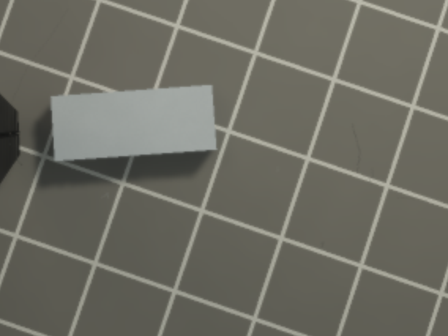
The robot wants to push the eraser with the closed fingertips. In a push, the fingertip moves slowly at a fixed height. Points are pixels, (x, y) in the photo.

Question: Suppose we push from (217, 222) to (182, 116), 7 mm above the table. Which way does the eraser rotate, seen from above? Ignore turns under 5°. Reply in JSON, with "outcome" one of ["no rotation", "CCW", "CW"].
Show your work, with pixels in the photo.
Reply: In the photo, it goes mostly up.
The center of mass is at (134, 122).
The push's line passes right of the center of mass.
Pushing up, right of the center of mass, turns it counterclockwise.
Answer: {"outcome": "CCW"}
